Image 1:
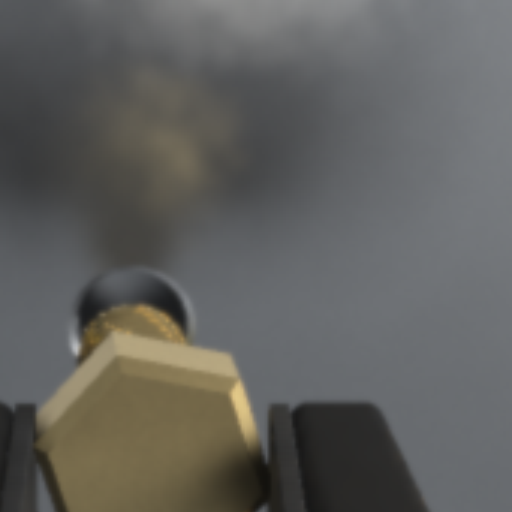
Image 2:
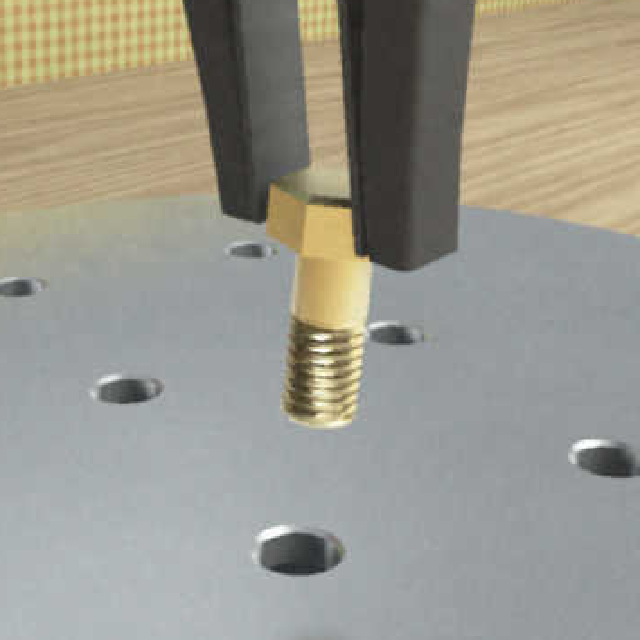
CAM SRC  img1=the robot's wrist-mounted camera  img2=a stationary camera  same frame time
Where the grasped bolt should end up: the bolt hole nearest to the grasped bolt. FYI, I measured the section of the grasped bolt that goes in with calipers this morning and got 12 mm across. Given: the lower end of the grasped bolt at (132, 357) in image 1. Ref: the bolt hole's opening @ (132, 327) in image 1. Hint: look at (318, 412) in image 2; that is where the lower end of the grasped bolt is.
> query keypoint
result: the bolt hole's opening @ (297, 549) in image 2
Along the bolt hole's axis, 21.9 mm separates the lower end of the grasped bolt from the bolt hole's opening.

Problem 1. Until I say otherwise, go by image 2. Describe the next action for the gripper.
Tilt the grasped bolt's back end 5° to the left, pivoting on its tip. Shift the grasped bolt 2.7 mm to the left and 2.6 mm nearer to the camera. Then slide it straight in.
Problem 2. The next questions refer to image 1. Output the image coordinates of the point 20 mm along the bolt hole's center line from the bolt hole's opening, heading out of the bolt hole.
(132, 385)
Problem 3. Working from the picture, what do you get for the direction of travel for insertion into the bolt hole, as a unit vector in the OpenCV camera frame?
[-0.01, -0.23, 0.97]
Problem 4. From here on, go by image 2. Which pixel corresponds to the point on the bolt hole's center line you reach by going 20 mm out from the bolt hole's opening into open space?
(299, 430)
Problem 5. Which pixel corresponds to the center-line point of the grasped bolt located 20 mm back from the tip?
(331, 290)
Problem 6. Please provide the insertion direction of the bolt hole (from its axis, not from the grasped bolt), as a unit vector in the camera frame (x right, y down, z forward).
[-0.02, 0.98, 0.18]
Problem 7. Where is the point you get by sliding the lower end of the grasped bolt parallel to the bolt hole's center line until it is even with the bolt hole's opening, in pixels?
(315, 541)
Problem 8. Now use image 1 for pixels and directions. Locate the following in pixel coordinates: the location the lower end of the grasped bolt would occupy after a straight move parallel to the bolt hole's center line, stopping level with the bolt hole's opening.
(132, 296)
